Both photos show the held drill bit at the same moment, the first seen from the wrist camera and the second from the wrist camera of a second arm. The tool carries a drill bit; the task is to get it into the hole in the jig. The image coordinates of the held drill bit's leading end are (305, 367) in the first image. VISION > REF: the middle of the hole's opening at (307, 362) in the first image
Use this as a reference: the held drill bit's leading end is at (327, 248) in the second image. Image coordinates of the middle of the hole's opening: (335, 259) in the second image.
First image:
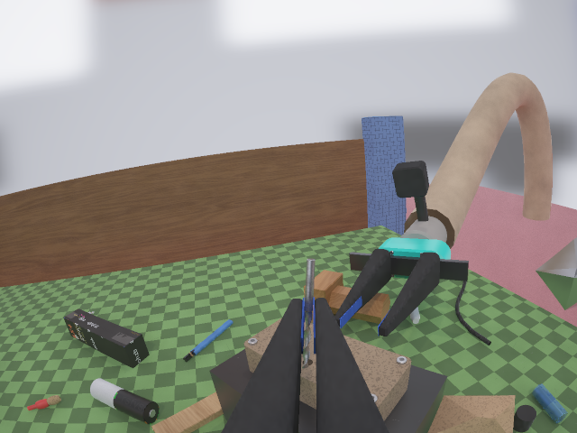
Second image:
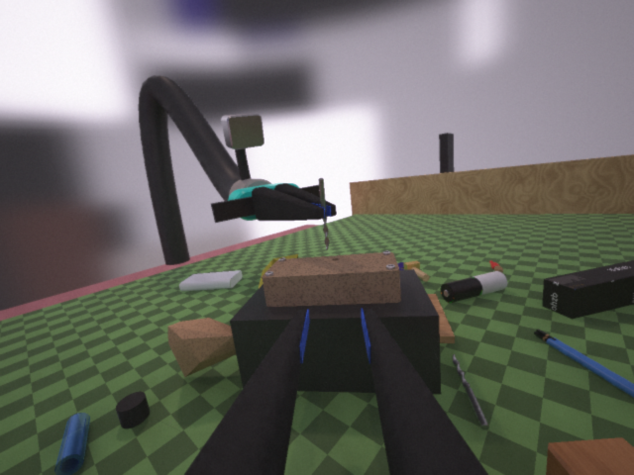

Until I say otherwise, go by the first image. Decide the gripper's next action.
Tilt the drill bit's tail end 7° left and 13° toward the camera, pivoting on its bottom. Move the drill bit 1.6 mm right and 12.1 mm away from the camera. Then push it straight in.
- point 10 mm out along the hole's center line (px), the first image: (306, 349)
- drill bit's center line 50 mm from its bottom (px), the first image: (310, 280)
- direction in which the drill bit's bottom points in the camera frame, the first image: [-0.04, 1.00, 0.04]
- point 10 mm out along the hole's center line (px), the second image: (334, 247)
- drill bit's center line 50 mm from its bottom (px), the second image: (322, 192)
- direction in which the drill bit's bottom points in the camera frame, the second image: [0.10, 0.89, 0.45]
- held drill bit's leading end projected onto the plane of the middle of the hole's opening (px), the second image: (328, 256)
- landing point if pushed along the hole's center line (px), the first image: (306, 376)
